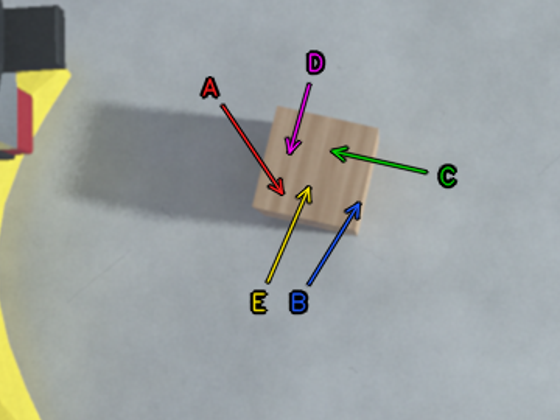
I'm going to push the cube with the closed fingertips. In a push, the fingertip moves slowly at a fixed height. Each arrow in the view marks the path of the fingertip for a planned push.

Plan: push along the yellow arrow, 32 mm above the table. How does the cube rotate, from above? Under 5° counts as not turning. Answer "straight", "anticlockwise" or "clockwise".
straight
